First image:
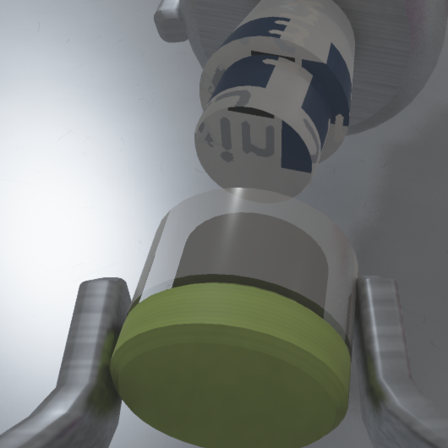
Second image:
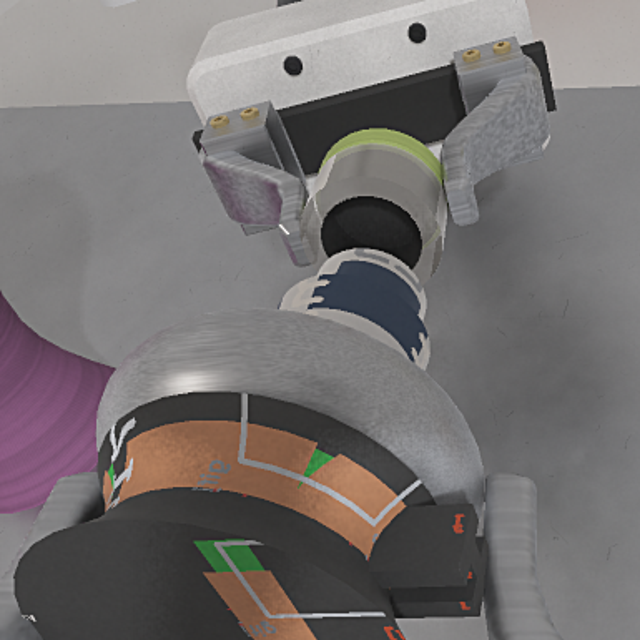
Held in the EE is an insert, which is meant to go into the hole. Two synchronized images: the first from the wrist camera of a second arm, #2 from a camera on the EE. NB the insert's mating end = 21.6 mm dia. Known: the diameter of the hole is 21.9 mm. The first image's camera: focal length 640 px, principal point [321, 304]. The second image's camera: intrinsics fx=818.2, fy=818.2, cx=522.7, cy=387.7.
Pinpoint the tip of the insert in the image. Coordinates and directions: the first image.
[253, 158]

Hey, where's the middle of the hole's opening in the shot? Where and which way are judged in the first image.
[256, 265]

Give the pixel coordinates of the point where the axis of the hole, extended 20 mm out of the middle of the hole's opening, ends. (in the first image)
[274, 178]

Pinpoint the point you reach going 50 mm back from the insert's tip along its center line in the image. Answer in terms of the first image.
[313, 11]

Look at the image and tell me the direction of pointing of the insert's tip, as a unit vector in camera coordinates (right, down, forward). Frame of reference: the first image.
[-0.20, 0.78, -0.60]

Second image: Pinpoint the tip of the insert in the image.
[372, 293]

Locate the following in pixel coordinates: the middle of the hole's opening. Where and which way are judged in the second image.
[371, 241]

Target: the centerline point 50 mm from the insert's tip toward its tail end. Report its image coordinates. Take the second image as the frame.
[288, 488]

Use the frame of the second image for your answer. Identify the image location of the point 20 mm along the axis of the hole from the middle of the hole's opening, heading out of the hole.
[357, 295]

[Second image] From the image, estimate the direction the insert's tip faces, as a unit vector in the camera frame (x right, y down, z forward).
[0.11, -0.67, 0.74]

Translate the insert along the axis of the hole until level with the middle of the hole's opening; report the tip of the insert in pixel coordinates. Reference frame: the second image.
[387, 231]

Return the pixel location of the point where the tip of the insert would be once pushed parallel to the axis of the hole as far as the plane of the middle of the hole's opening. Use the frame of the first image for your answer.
[229, 255]

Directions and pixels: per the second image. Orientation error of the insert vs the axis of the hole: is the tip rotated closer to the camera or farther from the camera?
Closer

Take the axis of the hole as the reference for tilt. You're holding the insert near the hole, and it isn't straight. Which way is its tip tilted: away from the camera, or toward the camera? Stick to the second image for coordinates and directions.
toward

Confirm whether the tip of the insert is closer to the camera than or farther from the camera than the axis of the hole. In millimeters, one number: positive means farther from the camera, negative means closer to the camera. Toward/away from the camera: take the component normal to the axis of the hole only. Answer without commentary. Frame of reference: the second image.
-3

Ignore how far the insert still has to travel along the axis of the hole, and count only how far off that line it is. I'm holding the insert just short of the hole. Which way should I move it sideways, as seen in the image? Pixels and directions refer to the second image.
Left.

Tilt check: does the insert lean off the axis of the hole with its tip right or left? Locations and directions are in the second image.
Right

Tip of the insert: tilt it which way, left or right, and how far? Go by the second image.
6° to the left

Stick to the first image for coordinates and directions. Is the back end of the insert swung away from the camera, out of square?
No
